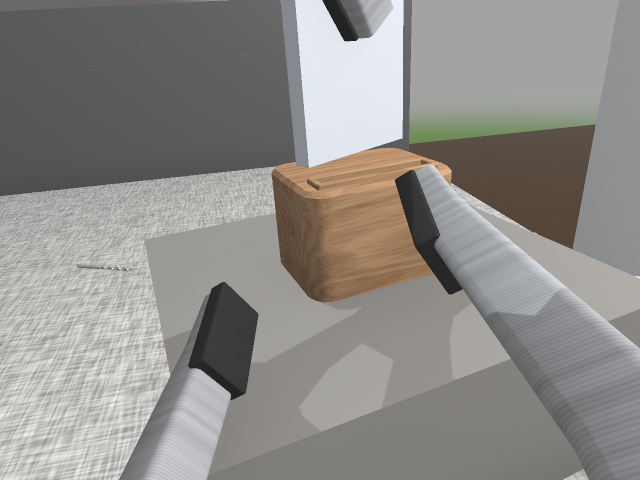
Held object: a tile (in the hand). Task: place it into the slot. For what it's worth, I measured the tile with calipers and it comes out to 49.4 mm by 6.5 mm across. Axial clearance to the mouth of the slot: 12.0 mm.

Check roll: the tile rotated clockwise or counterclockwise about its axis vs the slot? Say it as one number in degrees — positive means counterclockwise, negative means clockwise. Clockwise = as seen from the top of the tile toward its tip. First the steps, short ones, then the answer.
Across its tip, its midline runs from [347, 149] to [360, 152]
Matched to the slot, that would run from [349, 149] to [357, 152]
So it's rolled about 20° counterclockwise
Answer: 20
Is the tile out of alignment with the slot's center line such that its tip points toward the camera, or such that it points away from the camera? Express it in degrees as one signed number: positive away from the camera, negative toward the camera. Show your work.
If it were straight, the tile would be seen about 77° from end-on
It's seen about 76° from end-on
Its top leans 77 - 76 = 1° toward the camera, so its tip points away from the camera
Answer: 1
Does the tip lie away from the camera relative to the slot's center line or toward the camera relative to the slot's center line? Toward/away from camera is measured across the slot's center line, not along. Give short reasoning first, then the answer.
Tip at [353, 151], slot at [374, 170]
Gap along the axis ≈ 12.0 mm
Pushed straight in, it lands at [354, 182]
Its miss has a component of 11.7 px toward the camera
Scale that way ≈ 0.73 px/mm
Offset = 11.7 / 0.73 = 16.0 mm
Answer: toward
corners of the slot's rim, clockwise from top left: [314, 178], [421, 159], [430, 162], [321, 182]
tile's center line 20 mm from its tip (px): [351, 94]
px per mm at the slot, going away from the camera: 0.7
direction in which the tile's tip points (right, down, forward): [0.07, 0.91, 0.42]
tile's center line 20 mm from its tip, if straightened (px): [351, 93]
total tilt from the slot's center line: 1°
